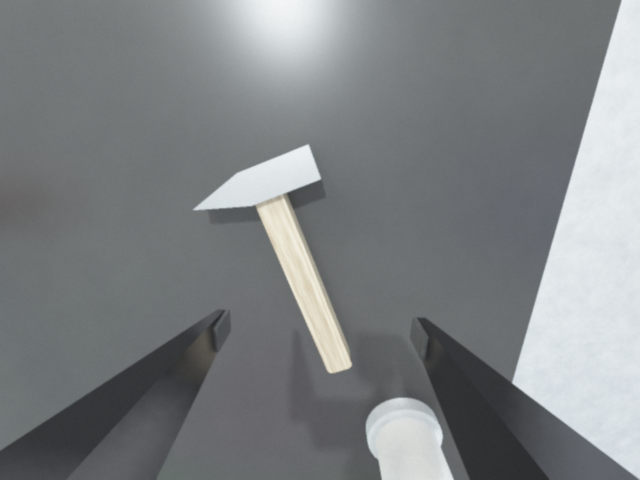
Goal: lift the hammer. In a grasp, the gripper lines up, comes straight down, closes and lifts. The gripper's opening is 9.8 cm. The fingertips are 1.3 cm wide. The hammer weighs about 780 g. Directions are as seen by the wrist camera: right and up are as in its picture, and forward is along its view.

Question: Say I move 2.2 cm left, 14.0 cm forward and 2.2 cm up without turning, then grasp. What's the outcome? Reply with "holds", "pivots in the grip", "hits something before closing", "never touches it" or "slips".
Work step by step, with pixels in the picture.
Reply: Open fingertips: (253, 260) and (346, 264)
Their height above the table: 0.8 cm
Way in: clear.
The fingers overlap it by 1.5 cm from their tips.
Width at the pads: 3.4 cm
Once gripped, the pads press on it about 20° from head-on.
Weight: about 780 g
Center of mass: (272, 192), 7.6 cm horizontally from the middle of where it's gripped
That's more twist than the pads can resist.
Answer: pivots in the grip
